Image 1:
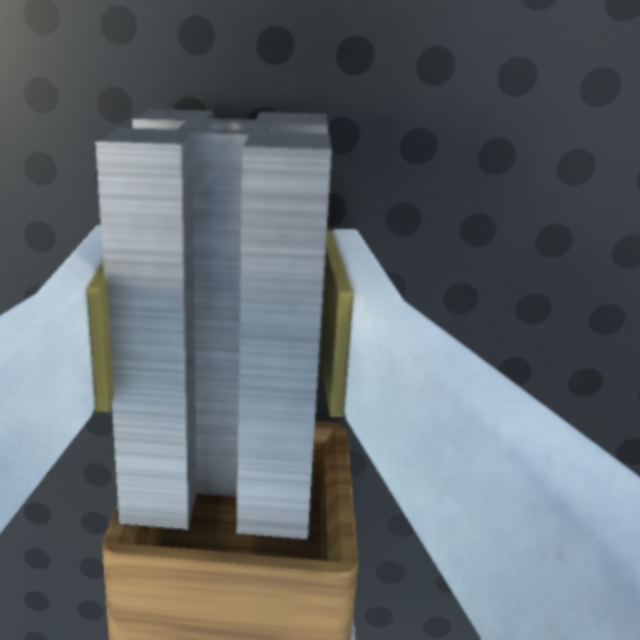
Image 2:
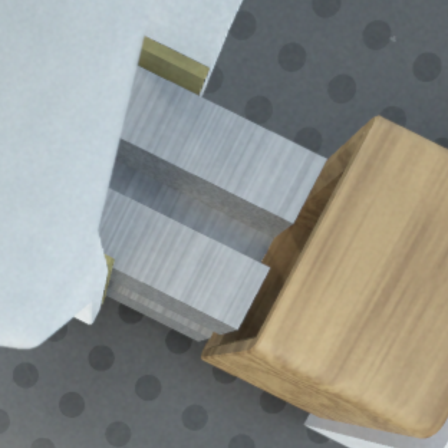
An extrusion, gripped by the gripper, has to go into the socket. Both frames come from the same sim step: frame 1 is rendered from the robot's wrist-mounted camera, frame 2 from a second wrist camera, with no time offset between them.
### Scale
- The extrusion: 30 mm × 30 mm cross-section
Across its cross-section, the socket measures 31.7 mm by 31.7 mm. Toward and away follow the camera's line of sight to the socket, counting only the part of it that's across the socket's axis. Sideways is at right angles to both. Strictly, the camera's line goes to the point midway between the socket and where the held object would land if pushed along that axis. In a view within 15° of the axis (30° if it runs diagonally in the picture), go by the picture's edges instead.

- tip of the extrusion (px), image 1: (223,470)
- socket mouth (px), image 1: (239,478)
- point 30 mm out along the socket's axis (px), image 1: (241,331)
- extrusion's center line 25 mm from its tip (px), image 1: (224,345)
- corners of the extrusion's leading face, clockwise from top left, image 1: (159,416), (308,427), (307,539), (119,523)
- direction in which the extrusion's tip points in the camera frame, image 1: [-0.01, 0.94, 0.35]
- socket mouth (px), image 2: (268,263)
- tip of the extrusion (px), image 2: (251,266)
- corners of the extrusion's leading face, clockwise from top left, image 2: (261,220), (327,159), (237,329), (198,341)
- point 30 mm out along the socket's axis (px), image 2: (132,195)
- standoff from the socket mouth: 3.0 mm
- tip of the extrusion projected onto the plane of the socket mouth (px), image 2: (265,273)
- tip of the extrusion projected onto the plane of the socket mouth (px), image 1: (223,484)

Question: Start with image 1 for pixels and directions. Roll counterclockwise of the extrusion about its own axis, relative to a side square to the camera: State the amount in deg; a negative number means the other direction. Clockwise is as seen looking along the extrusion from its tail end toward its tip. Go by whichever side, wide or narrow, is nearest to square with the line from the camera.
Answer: -7

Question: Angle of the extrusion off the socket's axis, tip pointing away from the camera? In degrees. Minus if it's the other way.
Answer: 0

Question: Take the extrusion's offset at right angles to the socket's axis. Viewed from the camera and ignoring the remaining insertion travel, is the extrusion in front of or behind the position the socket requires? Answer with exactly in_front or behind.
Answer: in_front

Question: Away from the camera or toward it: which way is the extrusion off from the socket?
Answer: toward

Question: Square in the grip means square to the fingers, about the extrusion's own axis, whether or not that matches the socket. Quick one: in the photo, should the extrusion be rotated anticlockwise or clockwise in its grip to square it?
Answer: It should be rotated anticlockwise in its grip.

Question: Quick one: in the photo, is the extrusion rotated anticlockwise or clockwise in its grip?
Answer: It's rotated clockwise in its grip.

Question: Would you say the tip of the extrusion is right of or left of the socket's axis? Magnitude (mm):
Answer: 2.9 mm left

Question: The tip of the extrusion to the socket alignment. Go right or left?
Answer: right
